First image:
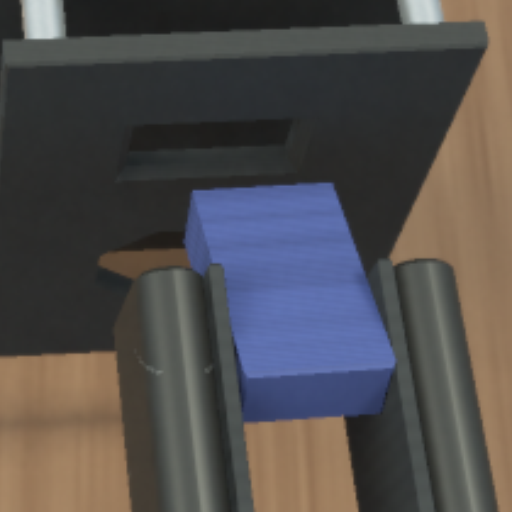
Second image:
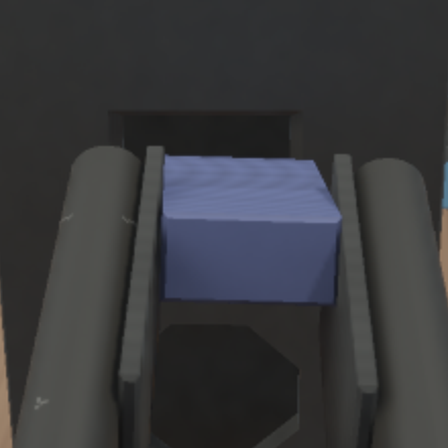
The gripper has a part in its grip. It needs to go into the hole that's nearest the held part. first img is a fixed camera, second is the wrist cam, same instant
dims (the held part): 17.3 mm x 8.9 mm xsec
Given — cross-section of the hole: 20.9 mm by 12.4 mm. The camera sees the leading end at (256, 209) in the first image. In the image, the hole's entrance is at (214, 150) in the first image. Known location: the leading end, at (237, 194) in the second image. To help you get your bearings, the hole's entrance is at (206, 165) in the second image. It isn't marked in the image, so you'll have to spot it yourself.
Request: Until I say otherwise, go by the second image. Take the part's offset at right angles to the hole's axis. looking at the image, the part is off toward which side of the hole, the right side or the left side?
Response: the right side
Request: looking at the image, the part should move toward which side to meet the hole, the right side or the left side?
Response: the left side
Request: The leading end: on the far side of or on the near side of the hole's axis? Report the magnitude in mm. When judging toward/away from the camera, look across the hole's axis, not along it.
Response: 1 mm to the near side
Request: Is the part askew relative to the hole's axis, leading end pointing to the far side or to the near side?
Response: far side
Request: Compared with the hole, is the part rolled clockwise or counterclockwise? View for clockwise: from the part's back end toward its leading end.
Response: clockwise
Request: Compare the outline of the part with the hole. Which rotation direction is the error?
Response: Clockwise
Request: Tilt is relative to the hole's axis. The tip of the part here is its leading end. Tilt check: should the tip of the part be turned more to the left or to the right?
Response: right
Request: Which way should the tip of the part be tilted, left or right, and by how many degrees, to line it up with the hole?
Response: Right, 2 degrees
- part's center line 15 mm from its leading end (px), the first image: (286, 304)
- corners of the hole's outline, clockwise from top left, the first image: (135, 130), (304, 123), (289, 168), (126, 175)
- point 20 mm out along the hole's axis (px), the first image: (235, 301)
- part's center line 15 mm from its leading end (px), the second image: (243, 226)
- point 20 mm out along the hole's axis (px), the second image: (200, 256)
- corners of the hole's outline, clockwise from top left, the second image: (120, 120), (291, 121), (290, 209), (123, 208)
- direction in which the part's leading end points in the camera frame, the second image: [-0.02, -0.06, 1.00]
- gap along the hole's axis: 9 mm
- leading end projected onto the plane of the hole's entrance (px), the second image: (238, 156)
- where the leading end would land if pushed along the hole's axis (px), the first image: (246, 144)
